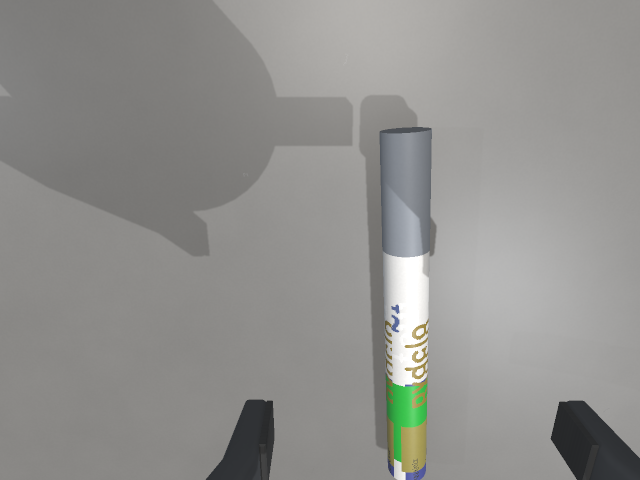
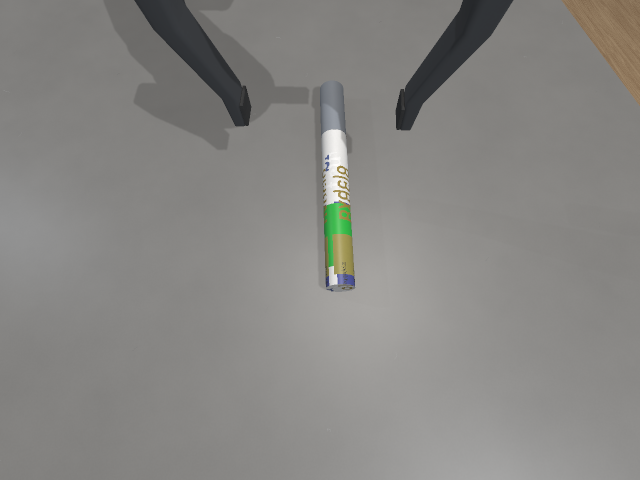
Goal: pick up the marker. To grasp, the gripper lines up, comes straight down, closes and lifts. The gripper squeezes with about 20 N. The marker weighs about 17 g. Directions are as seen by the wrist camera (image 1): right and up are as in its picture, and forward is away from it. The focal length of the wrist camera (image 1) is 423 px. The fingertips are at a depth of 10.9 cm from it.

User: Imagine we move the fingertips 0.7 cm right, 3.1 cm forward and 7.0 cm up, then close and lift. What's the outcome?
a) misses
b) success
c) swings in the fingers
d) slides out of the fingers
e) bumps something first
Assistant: b

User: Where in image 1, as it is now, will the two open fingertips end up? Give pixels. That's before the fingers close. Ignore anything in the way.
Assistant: (305, 167) and (523, 167)

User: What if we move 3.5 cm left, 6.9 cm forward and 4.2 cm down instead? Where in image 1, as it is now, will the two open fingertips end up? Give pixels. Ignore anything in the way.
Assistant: (208, 450) and (380, 451)

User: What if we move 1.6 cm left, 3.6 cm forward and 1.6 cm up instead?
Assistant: (237, 327) and (447, 328)

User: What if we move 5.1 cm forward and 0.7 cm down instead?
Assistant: (288, 379) and (479, 380)

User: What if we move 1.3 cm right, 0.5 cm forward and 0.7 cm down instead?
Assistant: (324, 434) and (591, 435)

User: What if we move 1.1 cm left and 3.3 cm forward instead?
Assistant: (251, 376) and (466, 377)
